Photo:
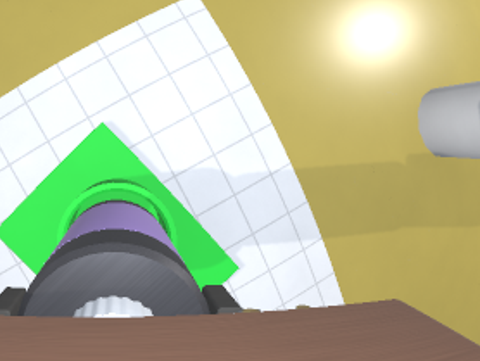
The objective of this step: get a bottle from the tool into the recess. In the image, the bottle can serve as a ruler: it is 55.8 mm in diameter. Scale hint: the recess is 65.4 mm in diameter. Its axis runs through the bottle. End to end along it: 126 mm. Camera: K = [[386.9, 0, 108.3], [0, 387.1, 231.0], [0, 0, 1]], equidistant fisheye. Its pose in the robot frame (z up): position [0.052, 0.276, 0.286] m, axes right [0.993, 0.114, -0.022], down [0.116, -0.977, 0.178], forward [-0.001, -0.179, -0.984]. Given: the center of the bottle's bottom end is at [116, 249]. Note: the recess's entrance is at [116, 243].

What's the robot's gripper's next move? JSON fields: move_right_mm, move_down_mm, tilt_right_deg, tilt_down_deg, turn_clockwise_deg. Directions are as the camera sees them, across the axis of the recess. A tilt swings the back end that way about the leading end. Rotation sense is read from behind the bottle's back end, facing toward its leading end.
{"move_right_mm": 0.2, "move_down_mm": 2.8, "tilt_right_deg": 0, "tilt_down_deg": 0, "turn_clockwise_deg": 0}
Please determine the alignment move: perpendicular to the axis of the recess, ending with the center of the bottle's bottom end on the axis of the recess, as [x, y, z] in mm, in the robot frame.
[0.5, -2.7, 0.0]
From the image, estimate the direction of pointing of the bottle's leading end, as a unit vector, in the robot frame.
[0.00, 0.01, -1.00]
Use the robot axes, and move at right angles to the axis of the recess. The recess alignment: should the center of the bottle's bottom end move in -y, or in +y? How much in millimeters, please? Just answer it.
-y, 2.7 mm
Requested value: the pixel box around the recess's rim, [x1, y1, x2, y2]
[65, 191, 168, 291]
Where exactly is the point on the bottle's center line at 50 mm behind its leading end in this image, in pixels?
[115, 275]
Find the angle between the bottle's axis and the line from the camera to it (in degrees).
13°
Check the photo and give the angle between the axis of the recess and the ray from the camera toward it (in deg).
12°
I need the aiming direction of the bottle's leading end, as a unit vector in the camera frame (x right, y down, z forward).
[0.03, -0.18, 0.98]
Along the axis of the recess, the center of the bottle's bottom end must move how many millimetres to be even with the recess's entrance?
Can't tell exactly when looking along the axis: about 8 to 34 mm. A side view would settle it.
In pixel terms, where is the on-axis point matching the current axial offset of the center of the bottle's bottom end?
[116, 253]
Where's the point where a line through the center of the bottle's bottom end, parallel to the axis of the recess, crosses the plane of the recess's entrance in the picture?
[116, 238]
